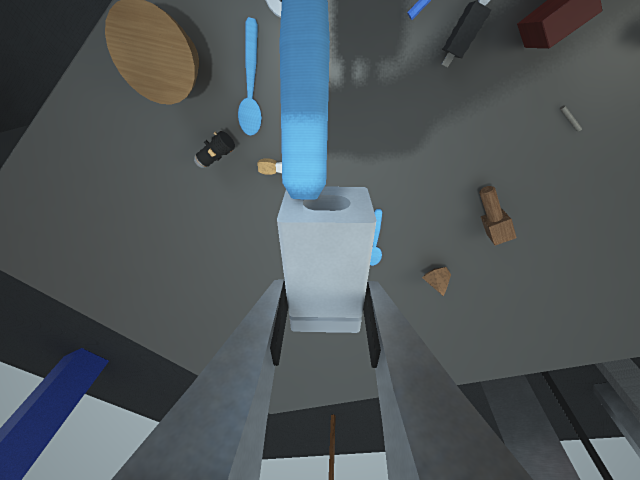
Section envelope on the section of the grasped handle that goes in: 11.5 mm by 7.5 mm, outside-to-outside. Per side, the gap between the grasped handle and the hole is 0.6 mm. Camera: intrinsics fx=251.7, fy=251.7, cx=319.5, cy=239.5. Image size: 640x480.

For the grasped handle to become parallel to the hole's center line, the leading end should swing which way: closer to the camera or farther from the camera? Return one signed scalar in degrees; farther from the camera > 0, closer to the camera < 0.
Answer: 21
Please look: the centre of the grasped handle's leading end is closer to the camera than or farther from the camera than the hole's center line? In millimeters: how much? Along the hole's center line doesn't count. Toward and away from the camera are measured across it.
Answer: Farther, 1 mm
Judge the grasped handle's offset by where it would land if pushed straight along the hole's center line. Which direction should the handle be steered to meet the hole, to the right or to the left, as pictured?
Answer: It should be steered to the right.
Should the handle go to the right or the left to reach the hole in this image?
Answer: The right
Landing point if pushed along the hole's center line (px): (304, 201)
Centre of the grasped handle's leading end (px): (304, 198)
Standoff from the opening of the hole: 1 mm
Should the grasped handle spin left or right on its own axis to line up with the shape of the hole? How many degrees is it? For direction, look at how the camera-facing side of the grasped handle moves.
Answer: Right, 8°
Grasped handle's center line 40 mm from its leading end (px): (304, 18)
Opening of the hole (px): (326, 202)
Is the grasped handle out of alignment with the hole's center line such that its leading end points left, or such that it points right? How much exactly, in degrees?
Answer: Left, 2°
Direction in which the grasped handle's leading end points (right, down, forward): [-0.02, 0.96, 0.27]
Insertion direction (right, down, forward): [0.01, 0.80, 0.60]
